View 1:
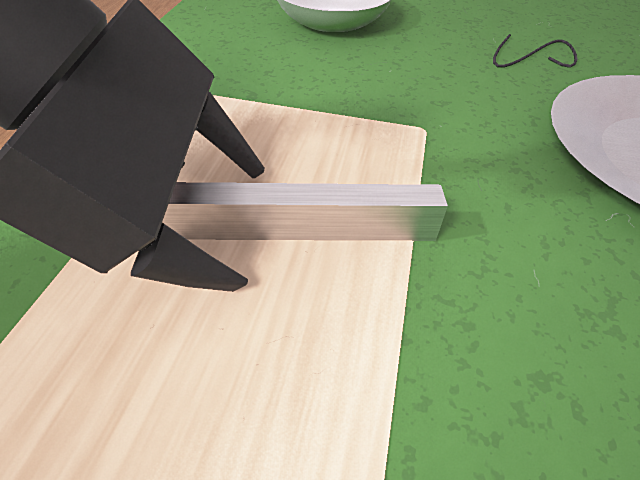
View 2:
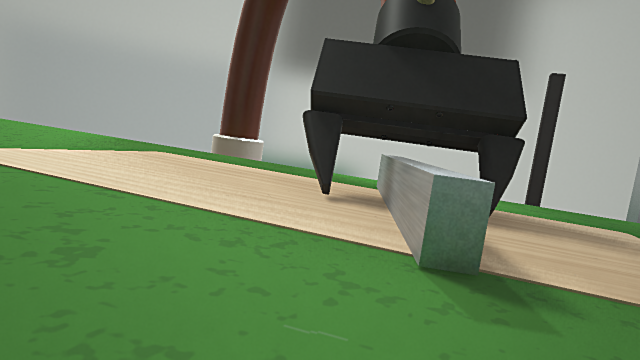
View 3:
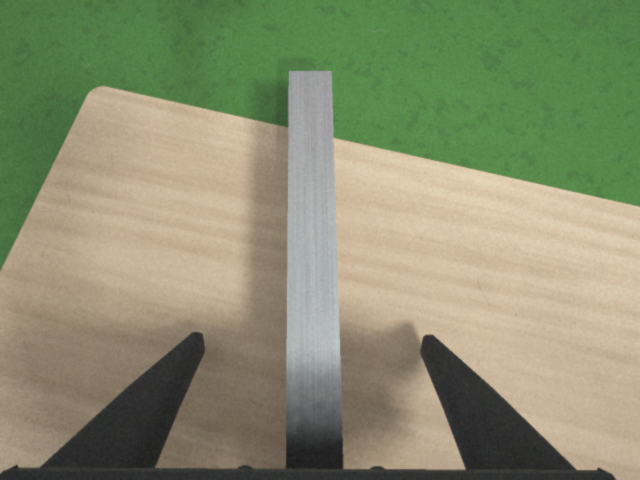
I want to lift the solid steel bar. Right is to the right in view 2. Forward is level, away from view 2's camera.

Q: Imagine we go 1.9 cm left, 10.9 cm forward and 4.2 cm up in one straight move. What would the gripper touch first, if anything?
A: Nothing
